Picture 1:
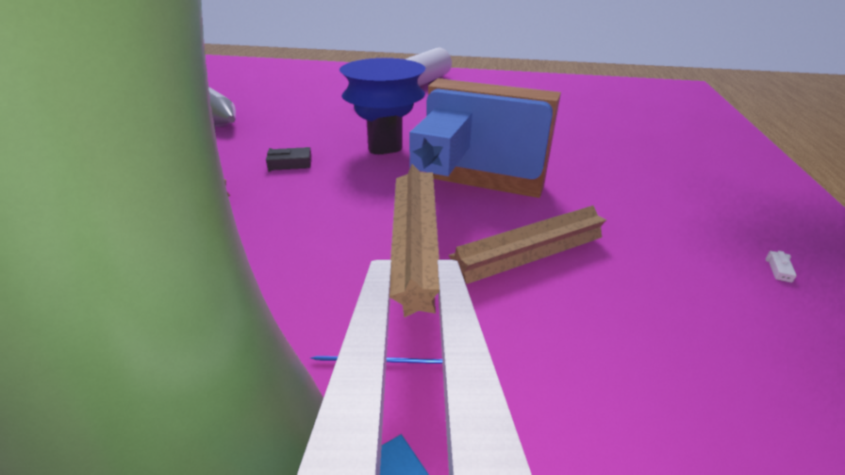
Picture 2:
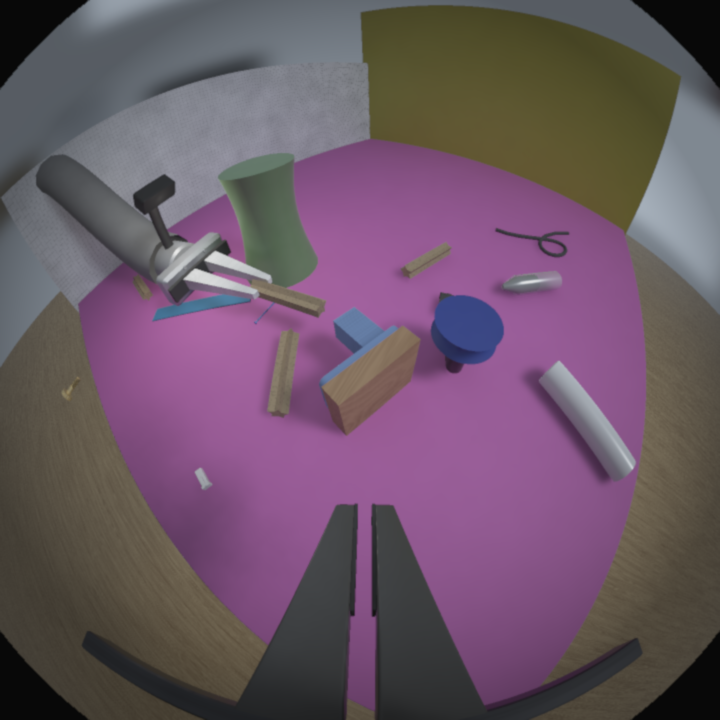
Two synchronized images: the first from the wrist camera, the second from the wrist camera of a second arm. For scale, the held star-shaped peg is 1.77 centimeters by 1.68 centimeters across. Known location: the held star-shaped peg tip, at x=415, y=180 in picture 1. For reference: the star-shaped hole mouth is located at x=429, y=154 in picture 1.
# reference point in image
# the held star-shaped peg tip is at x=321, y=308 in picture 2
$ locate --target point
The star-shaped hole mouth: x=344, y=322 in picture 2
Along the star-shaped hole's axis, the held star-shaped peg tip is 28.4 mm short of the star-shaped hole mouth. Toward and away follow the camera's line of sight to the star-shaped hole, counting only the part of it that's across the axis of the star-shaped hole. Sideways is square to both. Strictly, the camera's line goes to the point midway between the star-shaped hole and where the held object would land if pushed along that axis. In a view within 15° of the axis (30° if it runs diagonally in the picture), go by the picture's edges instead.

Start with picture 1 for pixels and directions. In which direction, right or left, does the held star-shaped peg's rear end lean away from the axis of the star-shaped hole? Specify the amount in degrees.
18° right
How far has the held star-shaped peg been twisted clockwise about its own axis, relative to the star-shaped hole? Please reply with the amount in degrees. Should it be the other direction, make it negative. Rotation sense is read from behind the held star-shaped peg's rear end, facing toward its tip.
8
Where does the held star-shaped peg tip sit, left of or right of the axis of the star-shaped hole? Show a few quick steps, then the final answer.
Tip at x=415, y=180, star-shaped hole at x=429, y=154
Gap along the axis ≈ 28.4 mm
Pushed straight in, it lands at x=435, y=157
Its miss has a component of 7.0 px right
Scale that way ≈ 1.91 px/mm
Offset = 7.0 / 1.91 = 3.7 mm
=> Right
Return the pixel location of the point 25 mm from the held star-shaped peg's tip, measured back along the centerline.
x=415, y=207
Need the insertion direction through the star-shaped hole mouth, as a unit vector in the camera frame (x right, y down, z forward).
[0.37, -0.52, 0.77]
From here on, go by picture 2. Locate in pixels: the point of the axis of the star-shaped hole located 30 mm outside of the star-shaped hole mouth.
x=323, y=304
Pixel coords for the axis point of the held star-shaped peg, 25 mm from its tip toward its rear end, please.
x=298, y=300
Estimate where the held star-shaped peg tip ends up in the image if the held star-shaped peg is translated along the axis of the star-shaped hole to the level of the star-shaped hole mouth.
x=341, y=325
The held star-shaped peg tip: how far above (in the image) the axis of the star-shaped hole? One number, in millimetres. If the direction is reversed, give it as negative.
-3.8
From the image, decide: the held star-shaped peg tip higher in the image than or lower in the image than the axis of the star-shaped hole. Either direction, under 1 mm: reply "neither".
Lower
